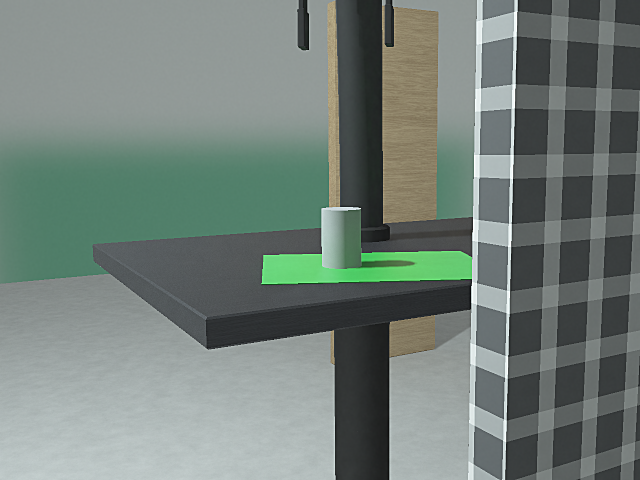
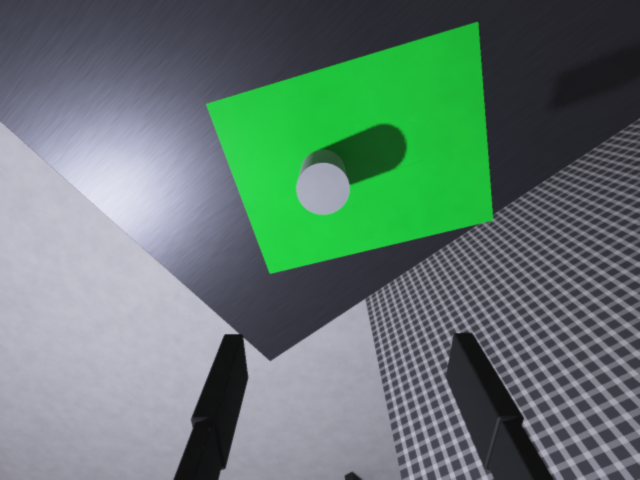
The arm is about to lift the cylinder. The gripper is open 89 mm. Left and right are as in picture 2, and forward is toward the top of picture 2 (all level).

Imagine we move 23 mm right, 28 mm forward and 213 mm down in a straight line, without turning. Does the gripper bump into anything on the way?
Yes
